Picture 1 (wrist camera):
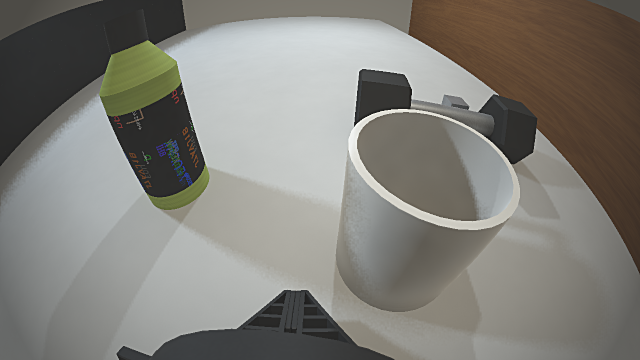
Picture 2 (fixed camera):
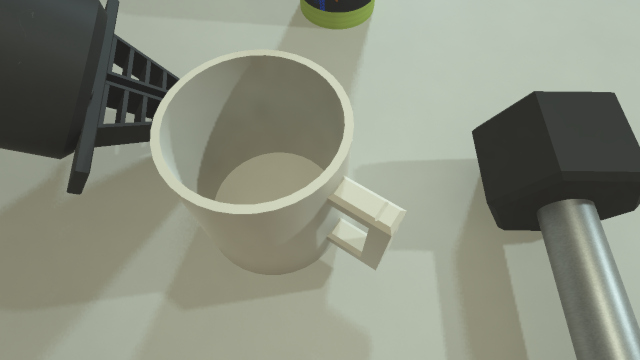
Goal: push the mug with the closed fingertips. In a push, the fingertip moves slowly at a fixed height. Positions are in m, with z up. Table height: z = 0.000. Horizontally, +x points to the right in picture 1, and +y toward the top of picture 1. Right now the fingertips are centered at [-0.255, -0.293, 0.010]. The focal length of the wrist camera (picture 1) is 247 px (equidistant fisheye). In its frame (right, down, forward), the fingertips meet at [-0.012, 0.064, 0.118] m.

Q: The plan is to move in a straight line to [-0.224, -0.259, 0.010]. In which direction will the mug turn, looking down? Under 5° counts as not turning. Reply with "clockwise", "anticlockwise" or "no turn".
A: clockwise

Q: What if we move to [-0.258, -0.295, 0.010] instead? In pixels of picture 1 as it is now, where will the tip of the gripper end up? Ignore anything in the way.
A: [291, 305]

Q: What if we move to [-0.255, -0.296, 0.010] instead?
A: [296, 307]
